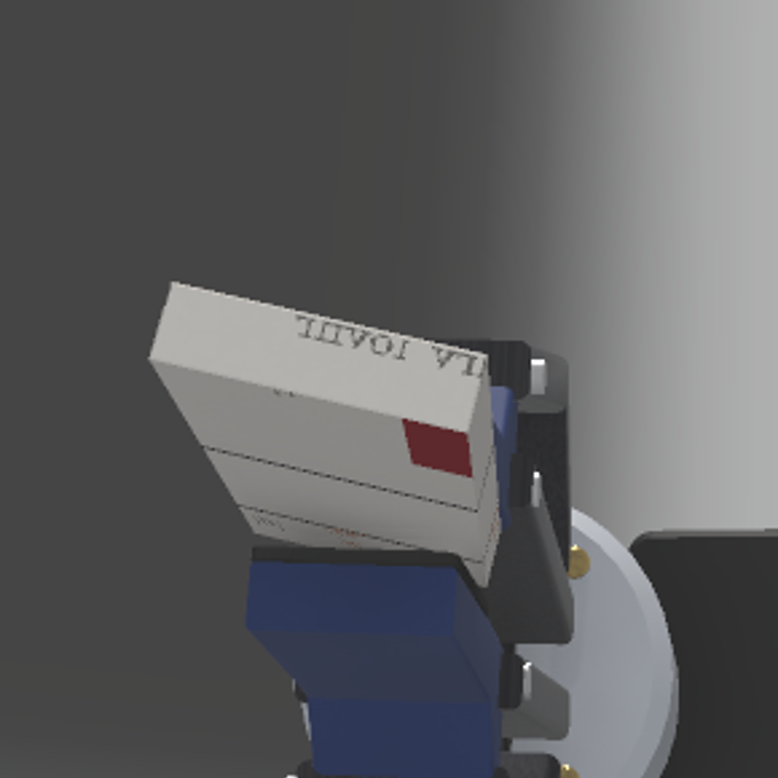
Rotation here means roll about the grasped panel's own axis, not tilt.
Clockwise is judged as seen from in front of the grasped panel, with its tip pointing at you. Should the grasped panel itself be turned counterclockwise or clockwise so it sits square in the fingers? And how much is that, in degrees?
Counterclockwise, 11 deg

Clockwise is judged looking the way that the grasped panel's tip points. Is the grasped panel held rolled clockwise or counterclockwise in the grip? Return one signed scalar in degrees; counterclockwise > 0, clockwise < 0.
11
